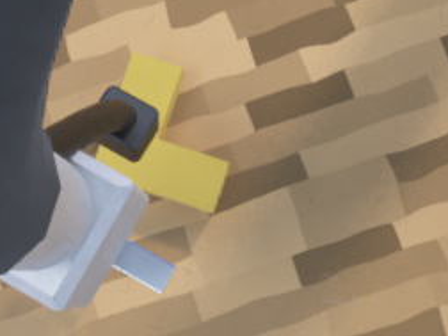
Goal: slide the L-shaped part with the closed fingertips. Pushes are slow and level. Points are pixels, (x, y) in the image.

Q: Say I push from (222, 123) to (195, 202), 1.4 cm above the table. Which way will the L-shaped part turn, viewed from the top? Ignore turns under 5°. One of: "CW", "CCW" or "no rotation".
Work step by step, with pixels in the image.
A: In the image, it goes mostly down.
The center of mass is at (155, 142).
The push's line passes right of the center of mass.
Pushing down, right of the center of mass, turns it clockwise.
Answer: CW
